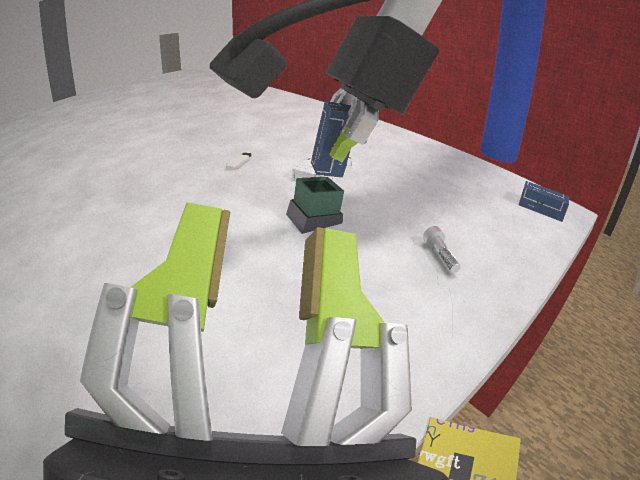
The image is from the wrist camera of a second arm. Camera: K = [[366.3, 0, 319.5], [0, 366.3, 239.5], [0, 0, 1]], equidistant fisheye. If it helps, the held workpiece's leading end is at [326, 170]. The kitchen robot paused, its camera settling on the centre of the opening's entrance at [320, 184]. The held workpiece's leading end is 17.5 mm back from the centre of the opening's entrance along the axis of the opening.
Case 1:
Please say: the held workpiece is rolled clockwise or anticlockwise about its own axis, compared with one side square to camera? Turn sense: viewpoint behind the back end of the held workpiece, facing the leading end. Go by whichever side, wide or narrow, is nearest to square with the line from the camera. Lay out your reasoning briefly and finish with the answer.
Across its leading end, its midline runs from [313, 168] to [339, 171]
Square to the camera, that would run from [313, 166] to [339, 173]
So it's rolled about 20° anticlockwise
Final answer: anticlockwise

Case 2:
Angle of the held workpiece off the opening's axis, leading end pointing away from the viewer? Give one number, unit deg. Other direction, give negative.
4

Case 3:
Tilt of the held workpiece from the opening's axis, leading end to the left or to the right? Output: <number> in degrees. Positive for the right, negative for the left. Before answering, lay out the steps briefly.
Leading end at [326, 170]
50 mm back along its center line: [339, 119]
If it were straight, that would be at [335, 117]
The difference has a component of 4.3 px to the right
At about 1.16 px/mm, that's 4.3 / 1.16 = 3.7 mm
Its back end leans asin(3.7 / 50) = 4° that way, so its leading end points to the left
Final answer: -4

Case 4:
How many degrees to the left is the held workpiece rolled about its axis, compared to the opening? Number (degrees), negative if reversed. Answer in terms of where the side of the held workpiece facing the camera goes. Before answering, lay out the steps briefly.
Across its leading end, its midline runs from [313, 168] to [339, 171]
Matched to the opening, that would run from [314, 170] to [338, 169]
So it's rolled about 13° to the left
Final answer: 13

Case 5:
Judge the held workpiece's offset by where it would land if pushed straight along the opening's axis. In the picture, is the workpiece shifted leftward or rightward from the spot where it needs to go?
It's shifted rightward.

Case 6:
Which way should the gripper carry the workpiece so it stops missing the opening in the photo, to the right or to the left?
It should carry it to the left.
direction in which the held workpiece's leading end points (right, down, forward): [-0.21, 0.79, 0.57]
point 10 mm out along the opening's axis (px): [321, 174]
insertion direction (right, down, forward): [-0.15, 0.84, 0.52]
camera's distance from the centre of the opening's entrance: 34.8 cm
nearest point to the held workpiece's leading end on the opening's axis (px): [322, 167]
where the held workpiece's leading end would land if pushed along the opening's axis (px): [323, 187]
